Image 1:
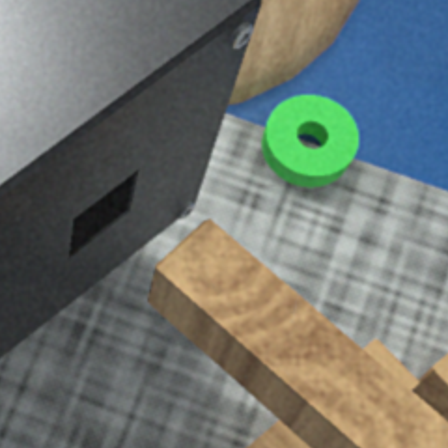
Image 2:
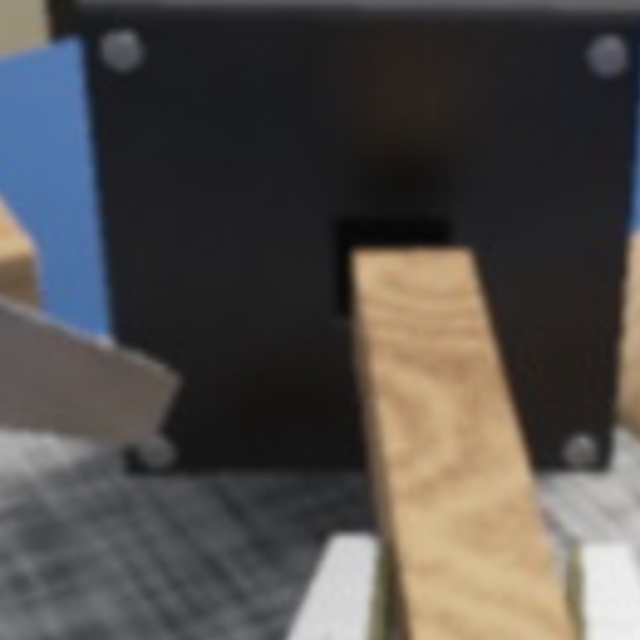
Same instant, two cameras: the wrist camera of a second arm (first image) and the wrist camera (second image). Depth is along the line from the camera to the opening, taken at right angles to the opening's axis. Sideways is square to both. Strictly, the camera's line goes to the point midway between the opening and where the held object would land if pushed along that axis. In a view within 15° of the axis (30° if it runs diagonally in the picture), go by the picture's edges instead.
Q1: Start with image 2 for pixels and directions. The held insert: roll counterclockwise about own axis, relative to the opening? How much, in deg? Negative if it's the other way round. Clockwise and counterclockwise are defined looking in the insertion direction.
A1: 0.0
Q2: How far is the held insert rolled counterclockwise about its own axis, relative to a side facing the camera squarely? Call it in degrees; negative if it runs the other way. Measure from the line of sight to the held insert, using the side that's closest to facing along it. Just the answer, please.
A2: -10.5
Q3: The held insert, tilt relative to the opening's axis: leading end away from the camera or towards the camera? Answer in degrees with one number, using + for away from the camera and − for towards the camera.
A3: 1.3
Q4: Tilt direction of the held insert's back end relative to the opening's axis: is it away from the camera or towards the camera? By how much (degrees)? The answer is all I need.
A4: towards, 1.3°
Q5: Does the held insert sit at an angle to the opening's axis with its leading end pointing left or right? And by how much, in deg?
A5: left, 4.3°
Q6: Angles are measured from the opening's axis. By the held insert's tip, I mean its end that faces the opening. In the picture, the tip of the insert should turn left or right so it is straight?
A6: right
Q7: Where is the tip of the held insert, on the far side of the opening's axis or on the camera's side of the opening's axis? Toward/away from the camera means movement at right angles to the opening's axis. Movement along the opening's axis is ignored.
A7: camera's side
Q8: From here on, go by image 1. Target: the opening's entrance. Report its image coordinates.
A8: (102, 215)
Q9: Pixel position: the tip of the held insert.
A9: (175, 259)
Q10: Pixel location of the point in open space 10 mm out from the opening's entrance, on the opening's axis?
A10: (137, 250)
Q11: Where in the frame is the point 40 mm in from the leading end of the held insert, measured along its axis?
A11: (338, 401)
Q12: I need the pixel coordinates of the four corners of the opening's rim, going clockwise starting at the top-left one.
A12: (75, 218), (137, 171), (128, 212), (70, 256)
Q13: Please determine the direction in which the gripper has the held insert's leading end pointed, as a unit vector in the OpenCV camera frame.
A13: [-0.70, -0.68, 0.22]
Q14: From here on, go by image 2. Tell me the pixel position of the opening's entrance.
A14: (392, 272)
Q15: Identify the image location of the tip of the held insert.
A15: (410, 300)
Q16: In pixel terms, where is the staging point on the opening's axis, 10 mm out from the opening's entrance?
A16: (392, 307)
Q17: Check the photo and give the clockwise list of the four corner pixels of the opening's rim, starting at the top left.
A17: (334, 220), (449, 220), (447, 321), (336, 321)
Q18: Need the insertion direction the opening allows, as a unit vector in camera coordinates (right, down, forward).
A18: [-0.06, -0.56, 0.82]
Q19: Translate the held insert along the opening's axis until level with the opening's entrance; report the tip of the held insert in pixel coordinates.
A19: (408, 239)
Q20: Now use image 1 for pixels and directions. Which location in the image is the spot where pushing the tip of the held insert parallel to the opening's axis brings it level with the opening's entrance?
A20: (113, 195)
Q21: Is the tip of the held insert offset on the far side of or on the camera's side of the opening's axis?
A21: camera's side
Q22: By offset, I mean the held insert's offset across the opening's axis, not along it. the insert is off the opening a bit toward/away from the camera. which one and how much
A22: toward, 3.7 mm
